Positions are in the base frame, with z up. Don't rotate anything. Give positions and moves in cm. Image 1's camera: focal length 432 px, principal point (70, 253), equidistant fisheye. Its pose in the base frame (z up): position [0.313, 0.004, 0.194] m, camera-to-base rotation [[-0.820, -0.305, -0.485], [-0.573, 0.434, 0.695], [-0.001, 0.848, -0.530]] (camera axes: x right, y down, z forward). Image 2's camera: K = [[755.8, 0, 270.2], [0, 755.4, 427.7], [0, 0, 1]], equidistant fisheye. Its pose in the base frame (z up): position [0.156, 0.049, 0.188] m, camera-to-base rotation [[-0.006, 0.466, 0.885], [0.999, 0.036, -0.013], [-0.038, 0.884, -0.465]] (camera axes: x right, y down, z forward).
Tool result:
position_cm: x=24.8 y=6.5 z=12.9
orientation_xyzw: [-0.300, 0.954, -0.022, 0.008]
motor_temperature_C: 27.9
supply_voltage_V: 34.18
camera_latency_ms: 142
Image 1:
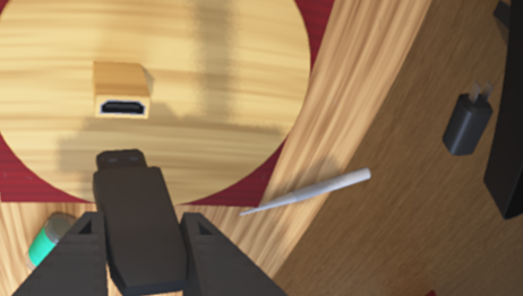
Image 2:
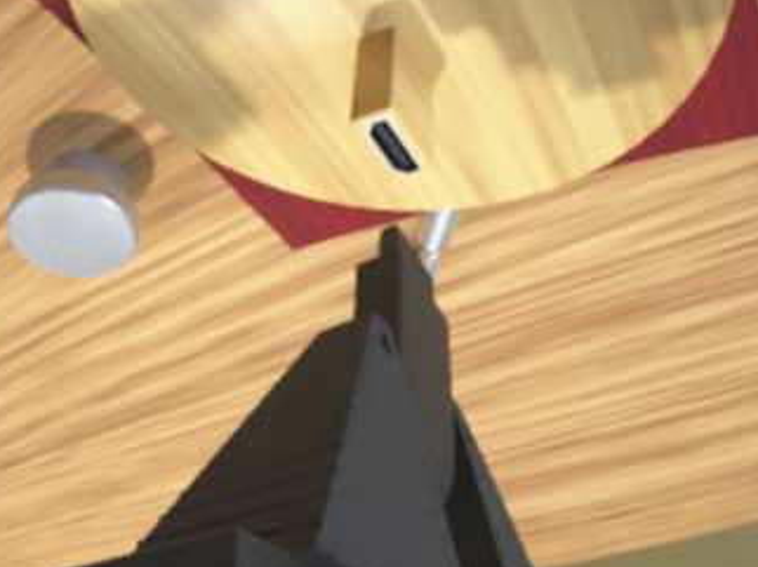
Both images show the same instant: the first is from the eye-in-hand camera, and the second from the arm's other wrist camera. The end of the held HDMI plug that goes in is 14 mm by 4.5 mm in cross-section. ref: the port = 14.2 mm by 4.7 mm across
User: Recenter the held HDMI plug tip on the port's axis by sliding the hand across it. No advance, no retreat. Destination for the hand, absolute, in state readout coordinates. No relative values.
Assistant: x=24.6 y=6.2 z=12.9
